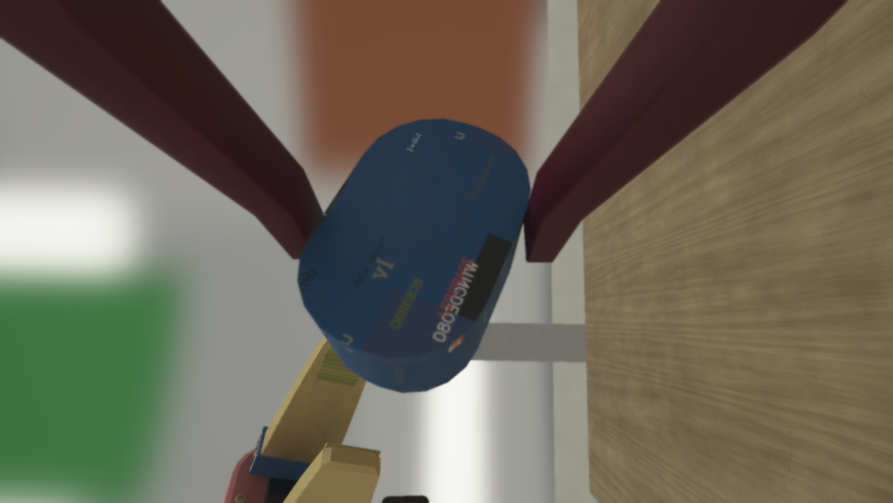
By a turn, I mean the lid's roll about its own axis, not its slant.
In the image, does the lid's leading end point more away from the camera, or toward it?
away
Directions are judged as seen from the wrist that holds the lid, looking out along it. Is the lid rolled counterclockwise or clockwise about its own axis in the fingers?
clockwise
